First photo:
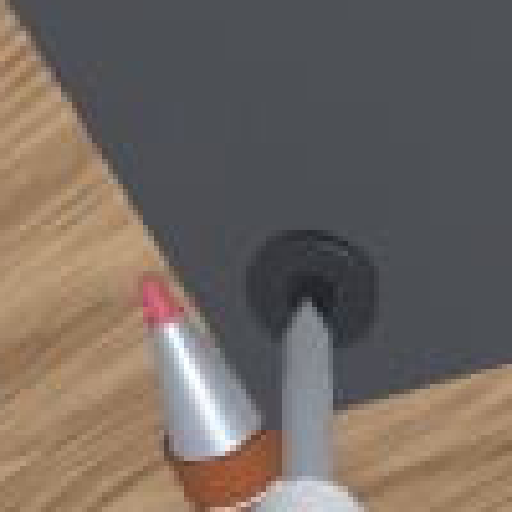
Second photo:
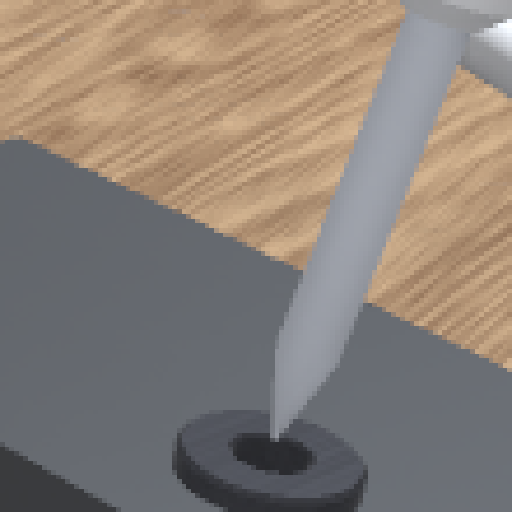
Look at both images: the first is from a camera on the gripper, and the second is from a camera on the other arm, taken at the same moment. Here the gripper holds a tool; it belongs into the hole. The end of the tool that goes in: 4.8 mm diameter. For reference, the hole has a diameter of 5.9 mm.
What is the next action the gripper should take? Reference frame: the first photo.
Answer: Swing the tool's back end 11° left and 6° away from the camera, pivoting on its tip. Then guide it straight in.
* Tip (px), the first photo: (307, 303)
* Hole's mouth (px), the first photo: (309, 299)
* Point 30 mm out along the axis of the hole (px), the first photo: (237, 478)
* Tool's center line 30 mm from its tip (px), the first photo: (307, 479)
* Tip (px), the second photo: (273, 437)
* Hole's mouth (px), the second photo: (271, 452)
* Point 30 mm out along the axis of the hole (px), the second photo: (343, 87)
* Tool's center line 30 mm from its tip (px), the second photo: (418, 72)
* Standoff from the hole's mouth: 0.12 cm
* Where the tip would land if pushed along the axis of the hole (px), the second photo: (270, 451)
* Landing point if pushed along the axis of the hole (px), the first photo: (309, 297)
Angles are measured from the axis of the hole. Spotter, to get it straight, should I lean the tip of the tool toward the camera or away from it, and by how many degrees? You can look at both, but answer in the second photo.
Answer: Away from the camera, 9°
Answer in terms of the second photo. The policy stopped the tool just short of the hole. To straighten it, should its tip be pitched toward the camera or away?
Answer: Its tip should be pitched away from the camera.
